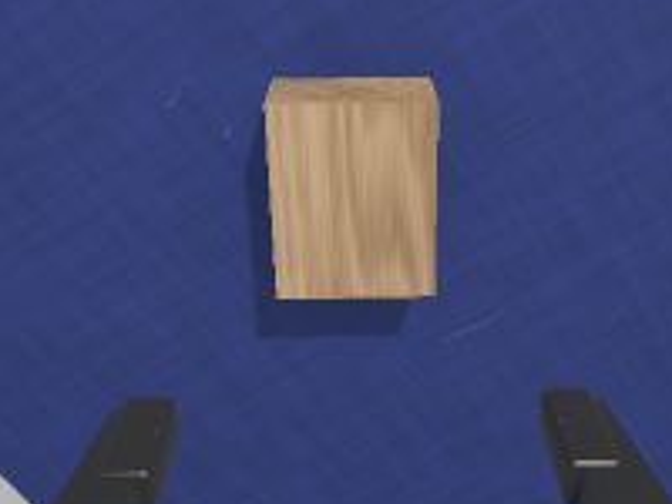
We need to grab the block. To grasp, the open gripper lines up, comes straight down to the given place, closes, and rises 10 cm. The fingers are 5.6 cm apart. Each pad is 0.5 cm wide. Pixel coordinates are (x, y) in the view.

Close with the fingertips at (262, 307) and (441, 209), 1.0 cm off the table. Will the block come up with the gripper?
No
